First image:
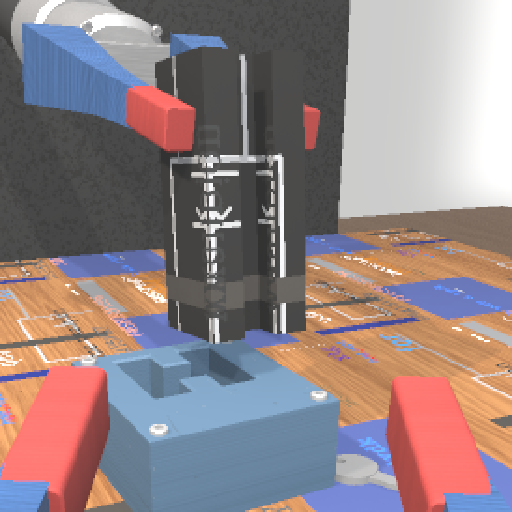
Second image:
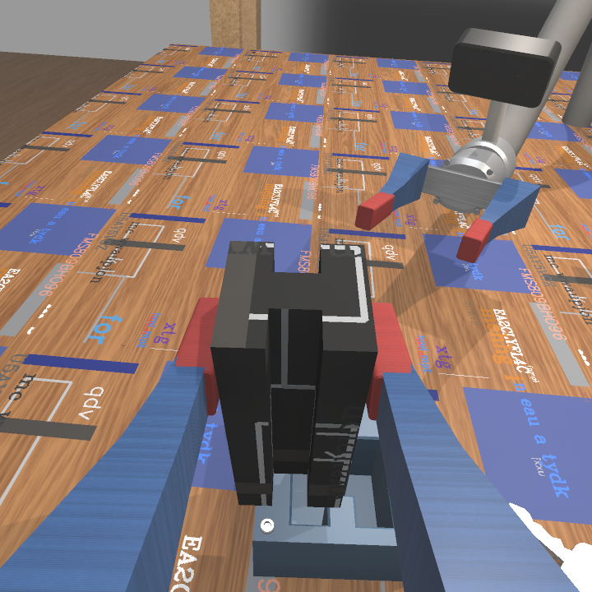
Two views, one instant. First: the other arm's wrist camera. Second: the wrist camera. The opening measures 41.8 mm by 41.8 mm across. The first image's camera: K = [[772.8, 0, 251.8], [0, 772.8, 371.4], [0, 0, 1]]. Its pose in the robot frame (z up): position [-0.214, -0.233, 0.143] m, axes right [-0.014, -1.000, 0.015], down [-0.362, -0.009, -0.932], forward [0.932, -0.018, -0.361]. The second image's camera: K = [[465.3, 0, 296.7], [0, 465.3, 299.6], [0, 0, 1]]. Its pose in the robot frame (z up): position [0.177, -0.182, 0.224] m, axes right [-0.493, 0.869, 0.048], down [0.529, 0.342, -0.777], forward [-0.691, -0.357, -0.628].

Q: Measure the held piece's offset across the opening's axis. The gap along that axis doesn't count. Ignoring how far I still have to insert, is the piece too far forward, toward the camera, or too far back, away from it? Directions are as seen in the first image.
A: It's too far back.
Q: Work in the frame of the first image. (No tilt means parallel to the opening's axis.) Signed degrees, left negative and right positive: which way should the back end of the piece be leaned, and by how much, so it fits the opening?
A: +2°
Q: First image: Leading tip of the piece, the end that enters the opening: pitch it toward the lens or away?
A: Away
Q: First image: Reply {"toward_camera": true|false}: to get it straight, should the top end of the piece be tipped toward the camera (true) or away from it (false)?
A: {"toward_camera": true}
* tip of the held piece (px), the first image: (235, 328)
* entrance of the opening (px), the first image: (185, 369)
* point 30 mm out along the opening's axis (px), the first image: (183, 294)
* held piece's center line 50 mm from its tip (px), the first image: (231, 199)
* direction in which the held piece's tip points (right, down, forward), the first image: [0.03, 0.97, 0.25]
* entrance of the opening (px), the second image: (339, 477)
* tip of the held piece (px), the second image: (290, 457)
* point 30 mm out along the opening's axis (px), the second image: (347, 437)
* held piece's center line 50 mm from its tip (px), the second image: (292, 393)
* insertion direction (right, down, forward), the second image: [-0.05, 0.78, 0.63]
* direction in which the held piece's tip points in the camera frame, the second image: [-0.02, 0.69, 0.72]
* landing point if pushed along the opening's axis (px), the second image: (289, 475)
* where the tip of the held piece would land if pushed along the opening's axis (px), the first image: (235, 360)
